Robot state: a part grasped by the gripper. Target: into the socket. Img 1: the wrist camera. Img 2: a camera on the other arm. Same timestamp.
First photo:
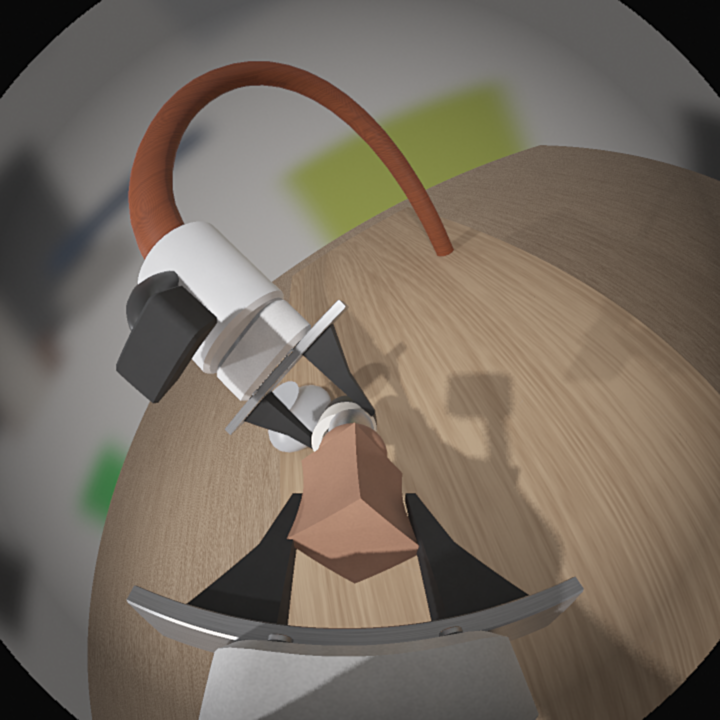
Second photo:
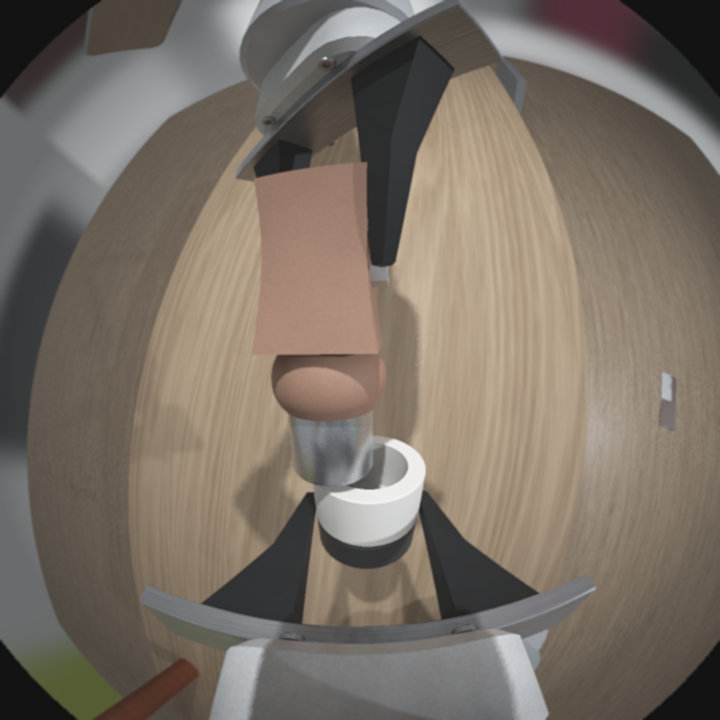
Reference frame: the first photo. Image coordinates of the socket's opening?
(343, 444)
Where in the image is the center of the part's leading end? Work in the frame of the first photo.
(351, 428)
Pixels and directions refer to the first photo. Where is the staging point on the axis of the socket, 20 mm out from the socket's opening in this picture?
(339, 461)
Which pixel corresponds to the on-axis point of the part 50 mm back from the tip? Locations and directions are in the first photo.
(353, 485)
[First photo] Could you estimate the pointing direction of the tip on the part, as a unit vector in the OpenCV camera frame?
[-0.05, -0.28, 0.96]
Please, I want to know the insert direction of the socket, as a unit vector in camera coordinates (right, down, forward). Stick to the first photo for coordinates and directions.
[0.06, -0.20, 0.98]
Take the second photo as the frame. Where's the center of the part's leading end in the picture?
(333, 466)
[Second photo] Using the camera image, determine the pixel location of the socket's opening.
(368, 463)
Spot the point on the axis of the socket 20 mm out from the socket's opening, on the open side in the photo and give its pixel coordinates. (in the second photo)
(370, 411)
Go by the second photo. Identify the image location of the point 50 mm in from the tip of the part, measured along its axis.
(326, 304)
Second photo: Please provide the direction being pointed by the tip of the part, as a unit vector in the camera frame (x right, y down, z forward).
[0.02, 0.99, 0.17]
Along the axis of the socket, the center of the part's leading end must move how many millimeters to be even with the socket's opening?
3 mm
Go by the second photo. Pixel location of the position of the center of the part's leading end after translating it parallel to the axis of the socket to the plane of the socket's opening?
(333, 472)
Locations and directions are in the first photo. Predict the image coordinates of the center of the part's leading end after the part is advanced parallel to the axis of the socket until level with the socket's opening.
(351, 426)
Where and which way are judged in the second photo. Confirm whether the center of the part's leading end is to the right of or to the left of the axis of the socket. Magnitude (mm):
left, 12 mm
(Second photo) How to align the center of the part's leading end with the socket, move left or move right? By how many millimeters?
right, 12 mm
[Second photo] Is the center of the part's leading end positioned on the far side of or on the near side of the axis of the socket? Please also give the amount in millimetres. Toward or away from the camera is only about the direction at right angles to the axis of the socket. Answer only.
near side, 5 mm
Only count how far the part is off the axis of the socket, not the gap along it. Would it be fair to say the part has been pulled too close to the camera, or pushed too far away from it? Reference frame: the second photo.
pulled
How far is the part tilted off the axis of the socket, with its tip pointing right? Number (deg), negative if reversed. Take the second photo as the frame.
+1
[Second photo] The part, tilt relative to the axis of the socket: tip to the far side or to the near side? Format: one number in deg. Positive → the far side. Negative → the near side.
-8
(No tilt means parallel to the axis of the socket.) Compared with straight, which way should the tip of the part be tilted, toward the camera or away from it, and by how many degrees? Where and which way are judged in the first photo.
Away from the camera, 3°
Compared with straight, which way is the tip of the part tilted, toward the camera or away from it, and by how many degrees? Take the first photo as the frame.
Toward the camera, 3°
